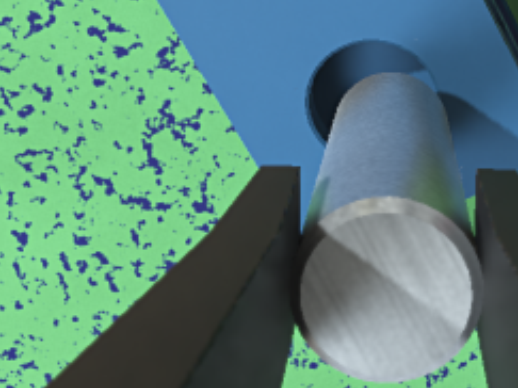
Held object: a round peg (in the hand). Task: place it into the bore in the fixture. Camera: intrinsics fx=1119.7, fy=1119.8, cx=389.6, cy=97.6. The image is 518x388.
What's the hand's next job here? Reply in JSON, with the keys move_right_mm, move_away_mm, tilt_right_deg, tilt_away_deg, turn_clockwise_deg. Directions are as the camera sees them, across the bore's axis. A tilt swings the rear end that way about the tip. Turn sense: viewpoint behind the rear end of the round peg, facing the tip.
{"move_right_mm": -3.9, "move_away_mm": 0.9, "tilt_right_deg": -1, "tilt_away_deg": 10, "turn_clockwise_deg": 0}

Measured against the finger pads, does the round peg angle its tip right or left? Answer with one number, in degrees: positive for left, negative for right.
-0.3

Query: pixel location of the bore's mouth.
(372, 104)

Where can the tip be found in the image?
(391, 127)

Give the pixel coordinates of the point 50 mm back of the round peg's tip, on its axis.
(388, 201)

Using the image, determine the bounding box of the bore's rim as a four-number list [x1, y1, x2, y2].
[309, 43, 437, 164]

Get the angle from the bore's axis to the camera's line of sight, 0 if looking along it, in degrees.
20.1 degrees

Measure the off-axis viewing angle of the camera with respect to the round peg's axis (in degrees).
11.6 degrees

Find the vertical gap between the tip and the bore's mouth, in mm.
12.7 mm

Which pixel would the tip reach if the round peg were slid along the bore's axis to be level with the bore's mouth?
(393, 103)

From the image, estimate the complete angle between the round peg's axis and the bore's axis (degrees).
9.6 degrees
